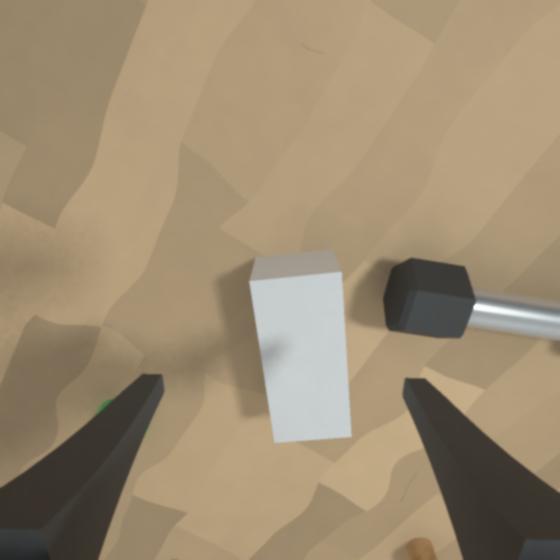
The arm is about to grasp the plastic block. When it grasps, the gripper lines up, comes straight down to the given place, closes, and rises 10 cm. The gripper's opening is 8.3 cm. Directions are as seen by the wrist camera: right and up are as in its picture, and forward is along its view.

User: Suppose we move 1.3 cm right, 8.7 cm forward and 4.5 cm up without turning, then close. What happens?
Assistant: It's held firmly, and lifts cleanly.

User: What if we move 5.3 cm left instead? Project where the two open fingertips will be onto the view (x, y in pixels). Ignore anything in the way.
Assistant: [10, 382] and [248, 386]
